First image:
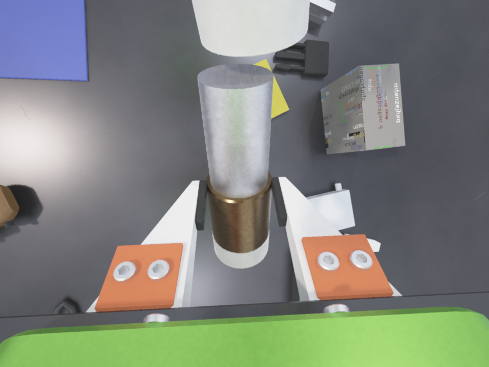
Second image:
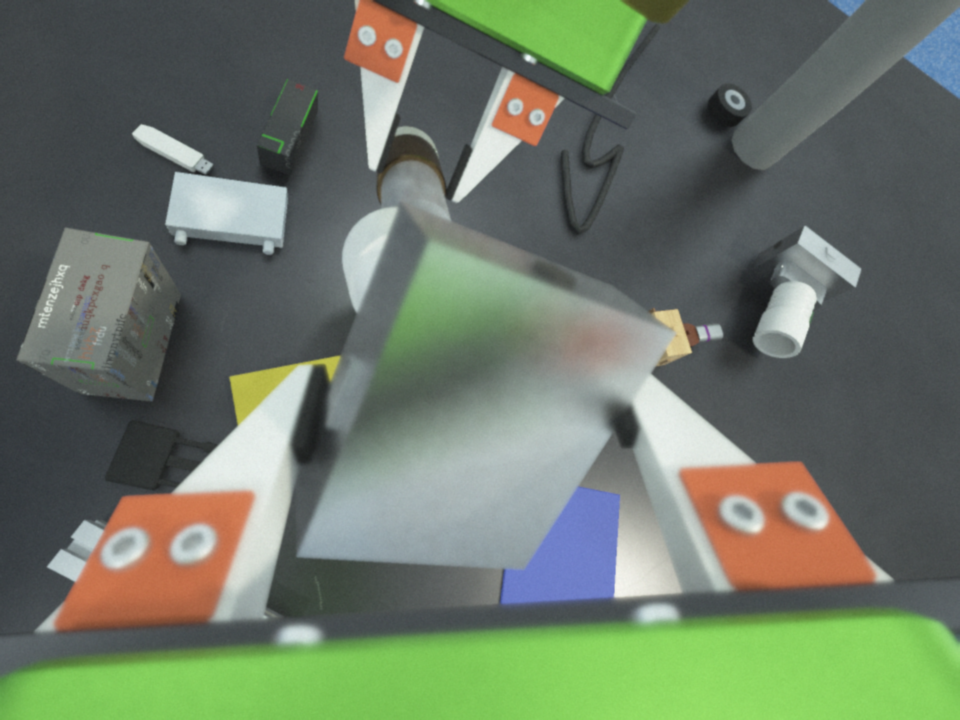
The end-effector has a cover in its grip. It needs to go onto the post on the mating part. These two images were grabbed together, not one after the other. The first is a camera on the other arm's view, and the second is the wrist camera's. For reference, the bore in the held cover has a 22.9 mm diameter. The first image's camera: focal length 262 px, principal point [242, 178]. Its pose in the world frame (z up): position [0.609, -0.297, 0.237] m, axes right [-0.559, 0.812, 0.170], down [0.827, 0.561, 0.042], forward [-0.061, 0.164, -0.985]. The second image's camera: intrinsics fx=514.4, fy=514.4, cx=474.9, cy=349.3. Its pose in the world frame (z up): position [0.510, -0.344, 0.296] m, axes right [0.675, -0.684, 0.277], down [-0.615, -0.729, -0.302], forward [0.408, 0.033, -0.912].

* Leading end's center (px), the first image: [253, 33]
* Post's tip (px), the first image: [235, 74]
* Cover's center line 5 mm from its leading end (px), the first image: [251, 12]
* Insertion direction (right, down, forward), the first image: [0.02, 0.77, 0.64]
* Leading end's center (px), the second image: [394, 258]
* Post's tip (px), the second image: [417, 234]
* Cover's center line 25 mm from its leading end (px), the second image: [412, 293]
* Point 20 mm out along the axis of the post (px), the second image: [421, 264]
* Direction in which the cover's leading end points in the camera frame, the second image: [-0.30, -0.48, 0.82]
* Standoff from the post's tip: 0.92 cm
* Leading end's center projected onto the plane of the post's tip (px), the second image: [394, 244]
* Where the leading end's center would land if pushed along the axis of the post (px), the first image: [253, 68]
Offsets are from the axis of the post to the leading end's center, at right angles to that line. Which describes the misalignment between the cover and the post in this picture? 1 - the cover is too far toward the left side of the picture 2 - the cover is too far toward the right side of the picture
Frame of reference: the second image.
1
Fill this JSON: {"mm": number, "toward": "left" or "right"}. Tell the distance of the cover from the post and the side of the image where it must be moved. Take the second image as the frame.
{"mm": 7.2, "toward": "right"}
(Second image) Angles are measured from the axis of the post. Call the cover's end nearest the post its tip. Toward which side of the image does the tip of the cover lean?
Left
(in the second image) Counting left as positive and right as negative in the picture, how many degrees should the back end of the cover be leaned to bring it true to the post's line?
9°
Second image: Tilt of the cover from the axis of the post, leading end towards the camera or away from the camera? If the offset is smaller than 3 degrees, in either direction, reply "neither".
Away
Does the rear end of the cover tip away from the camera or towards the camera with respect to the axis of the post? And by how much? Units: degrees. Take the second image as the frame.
6 degrees towards
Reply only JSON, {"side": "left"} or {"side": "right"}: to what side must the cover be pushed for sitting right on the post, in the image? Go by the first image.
{"side": "left"}
